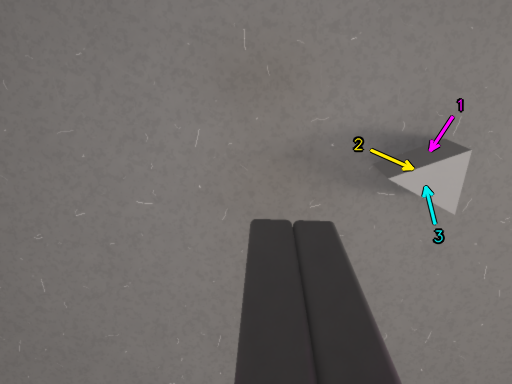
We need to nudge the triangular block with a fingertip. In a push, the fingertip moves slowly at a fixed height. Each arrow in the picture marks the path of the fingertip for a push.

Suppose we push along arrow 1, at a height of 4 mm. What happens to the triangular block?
It slides, and turns clockwise by about 20° (seen from above).
